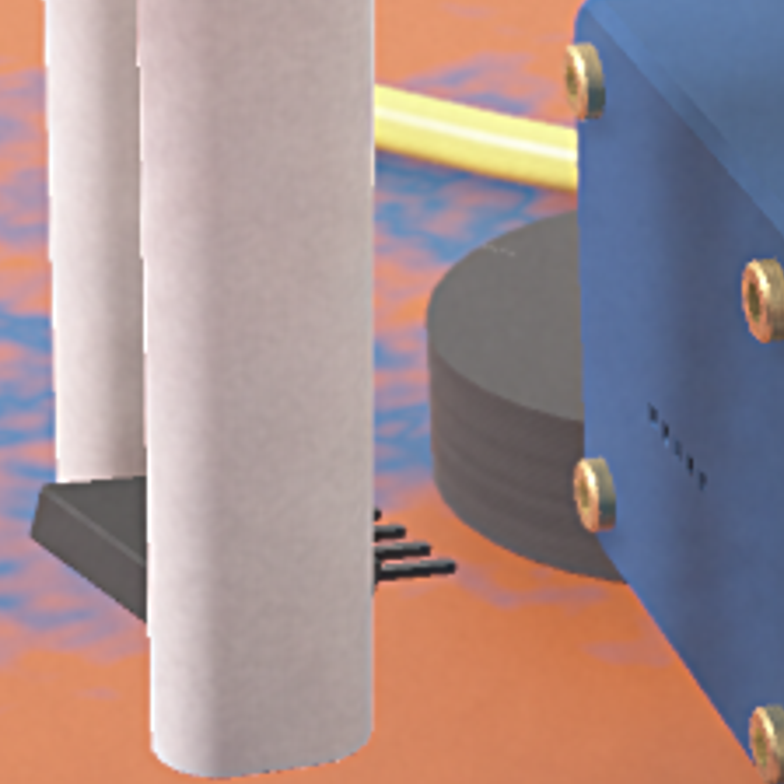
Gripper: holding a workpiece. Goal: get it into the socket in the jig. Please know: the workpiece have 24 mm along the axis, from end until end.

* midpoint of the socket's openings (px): [677, 448]
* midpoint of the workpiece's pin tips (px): [402, 531]
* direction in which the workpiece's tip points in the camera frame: [0.70, -0.03, 0.71]
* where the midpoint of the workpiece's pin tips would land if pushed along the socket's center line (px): [692, 484]
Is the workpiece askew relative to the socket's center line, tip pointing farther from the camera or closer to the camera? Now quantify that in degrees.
29° farther
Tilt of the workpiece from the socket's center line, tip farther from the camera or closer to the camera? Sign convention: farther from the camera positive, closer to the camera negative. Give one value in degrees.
29
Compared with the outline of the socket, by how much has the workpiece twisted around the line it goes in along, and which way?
Clockwise, 4°.
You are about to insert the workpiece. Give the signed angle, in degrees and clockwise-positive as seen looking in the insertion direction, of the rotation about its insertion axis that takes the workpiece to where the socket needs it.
-4°
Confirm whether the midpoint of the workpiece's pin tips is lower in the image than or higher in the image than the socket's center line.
lower
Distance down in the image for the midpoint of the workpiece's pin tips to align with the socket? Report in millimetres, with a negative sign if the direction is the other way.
-2.4
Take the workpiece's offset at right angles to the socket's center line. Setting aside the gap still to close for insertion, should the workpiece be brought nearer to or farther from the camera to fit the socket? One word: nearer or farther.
farther
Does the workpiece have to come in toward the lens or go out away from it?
out
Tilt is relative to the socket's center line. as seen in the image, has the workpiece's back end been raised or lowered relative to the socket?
it's been raised.
